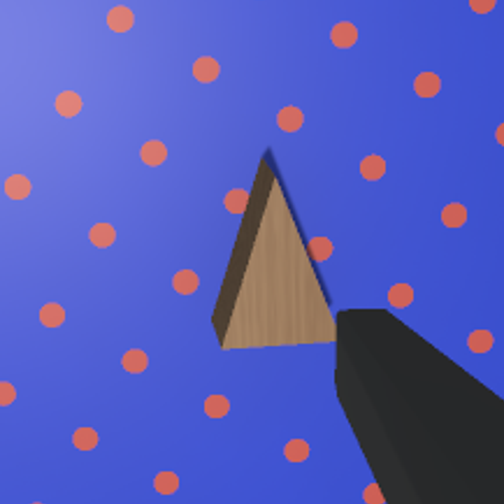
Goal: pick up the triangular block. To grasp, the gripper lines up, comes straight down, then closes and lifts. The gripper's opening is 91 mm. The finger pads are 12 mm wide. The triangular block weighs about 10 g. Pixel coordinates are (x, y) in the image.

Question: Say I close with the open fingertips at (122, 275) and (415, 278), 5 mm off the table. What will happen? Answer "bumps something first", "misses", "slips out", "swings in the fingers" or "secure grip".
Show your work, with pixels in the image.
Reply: Way in: clear.
The fingers overlap it by 13 mm from their tips.
Width at the pads: 29 mm
Once gripped, the pads press on it about 20° from head-on.
Weight: about 10 g
Center of mass: (272, 276), 2 mm horizontally from the middle of where it's gripped
The pads can hold that.
Answer: secure grip
